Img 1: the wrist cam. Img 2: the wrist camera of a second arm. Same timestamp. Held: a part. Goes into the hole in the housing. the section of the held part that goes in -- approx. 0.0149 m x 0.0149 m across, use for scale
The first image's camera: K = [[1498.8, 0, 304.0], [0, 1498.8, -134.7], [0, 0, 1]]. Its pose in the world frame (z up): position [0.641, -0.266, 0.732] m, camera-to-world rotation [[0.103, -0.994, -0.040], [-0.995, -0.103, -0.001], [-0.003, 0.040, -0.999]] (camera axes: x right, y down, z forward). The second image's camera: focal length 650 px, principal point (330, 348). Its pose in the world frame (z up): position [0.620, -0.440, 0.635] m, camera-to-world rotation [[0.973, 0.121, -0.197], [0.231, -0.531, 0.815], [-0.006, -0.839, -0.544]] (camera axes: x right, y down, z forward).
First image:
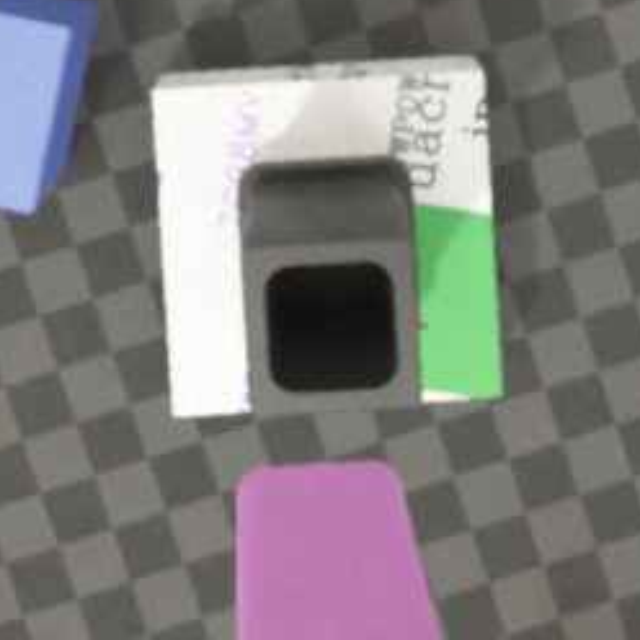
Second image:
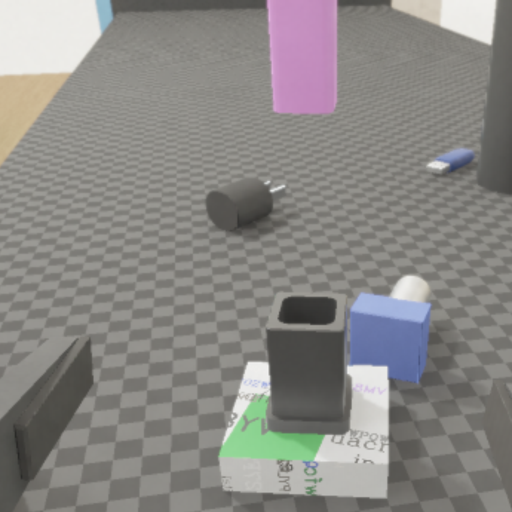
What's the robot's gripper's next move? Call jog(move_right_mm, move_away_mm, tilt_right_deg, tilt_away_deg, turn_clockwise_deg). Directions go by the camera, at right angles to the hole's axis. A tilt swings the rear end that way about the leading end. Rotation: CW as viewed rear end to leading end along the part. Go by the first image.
jog(1.8, 0.8, -3, 0, -1)
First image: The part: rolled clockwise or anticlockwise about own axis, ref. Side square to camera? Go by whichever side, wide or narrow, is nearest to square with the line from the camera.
clockwise
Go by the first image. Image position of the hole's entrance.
(331, 327)
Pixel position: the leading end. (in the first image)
(321, 545)
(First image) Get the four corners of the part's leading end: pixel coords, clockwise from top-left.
(235, 469), (399, 459), (405, 620), (242, 630)
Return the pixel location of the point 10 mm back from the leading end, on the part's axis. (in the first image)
(328, 602)
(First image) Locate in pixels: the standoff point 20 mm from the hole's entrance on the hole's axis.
(333, 387)
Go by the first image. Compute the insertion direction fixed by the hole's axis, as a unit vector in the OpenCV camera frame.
[0.00, -0.04, 1.00]
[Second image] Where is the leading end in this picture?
(306, 104)
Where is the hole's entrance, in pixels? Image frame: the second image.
(308, 310)
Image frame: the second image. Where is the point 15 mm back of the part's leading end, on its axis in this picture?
(304, 40)
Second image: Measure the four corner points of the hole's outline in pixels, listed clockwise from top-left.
(283, 295), (337, 297), (334, 325), (276, 323)
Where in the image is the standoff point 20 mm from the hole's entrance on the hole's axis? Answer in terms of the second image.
(306, 248)
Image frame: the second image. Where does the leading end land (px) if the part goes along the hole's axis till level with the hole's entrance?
(311, 307)
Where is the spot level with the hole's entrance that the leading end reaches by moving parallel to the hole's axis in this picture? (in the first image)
(317, 322)
